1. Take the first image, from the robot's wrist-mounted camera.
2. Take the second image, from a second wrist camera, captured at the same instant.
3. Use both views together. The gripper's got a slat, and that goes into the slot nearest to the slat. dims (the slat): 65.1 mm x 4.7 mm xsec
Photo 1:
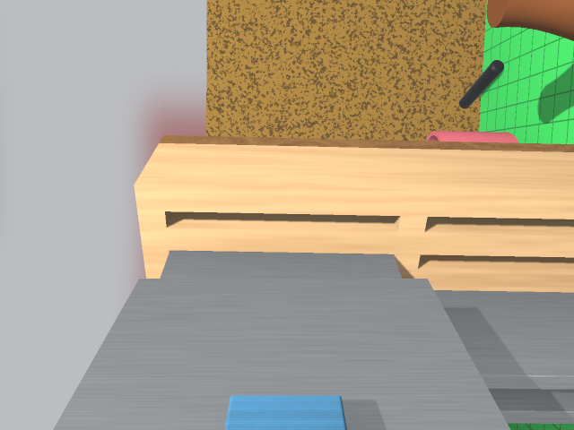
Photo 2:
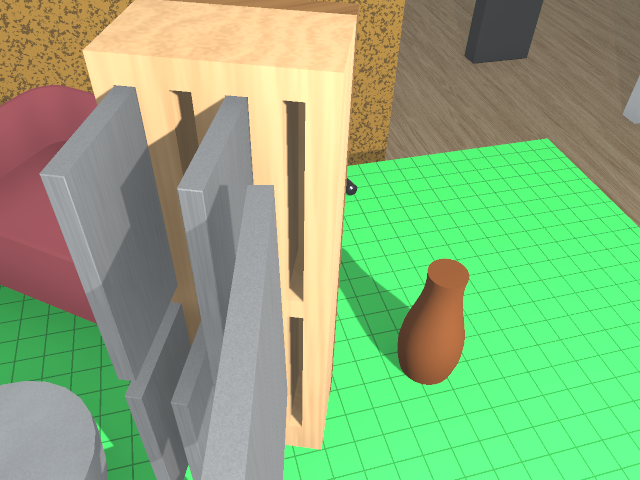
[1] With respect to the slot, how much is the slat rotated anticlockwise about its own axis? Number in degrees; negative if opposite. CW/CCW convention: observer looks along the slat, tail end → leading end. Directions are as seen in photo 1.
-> +1.5

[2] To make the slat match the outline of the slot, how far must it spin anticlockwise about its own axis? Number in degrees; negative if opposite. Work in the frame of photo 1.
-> -1.5

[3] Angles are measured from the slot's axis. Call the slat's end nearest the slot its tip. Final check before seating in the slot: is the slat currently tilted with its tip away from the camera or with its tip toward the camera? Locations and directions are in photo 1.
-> It is tilted with its tip 7.8° away from the camera.

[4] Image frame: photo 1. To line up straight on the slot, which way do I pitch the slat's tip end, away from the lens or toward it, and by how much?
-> Toward the lens, 7.8°

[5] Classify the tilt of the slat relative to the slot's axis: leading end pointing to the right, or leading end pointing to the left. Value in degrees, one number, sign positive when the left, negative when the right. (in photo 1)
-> -0.4

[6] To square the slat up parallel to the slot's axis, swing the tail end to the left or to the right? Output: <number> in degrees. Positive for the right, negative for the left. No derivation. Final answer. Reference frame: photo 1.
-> +0.4
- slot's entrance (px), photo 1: [283, 221]
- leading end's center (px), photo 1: [283, 287]
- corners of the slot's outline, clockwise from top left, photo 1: [164, 211], [400, 216], [398, 231], [166, 227]
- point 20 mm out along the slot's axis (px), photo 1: [283, 262]
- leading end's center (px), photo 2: [271, 305]
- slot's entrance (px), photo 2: [294, 216]
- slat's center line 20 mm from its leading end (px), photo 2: [264, 384]
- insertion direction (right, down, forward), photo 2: [0.14, -0.67, 0.73]
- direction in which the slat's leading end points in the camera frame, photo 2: [0.00, -0.67, 0.74]
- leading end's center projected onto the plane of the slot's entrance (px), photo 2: [294, 216]
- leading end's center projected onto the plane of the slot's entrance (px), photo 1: [282, 221]
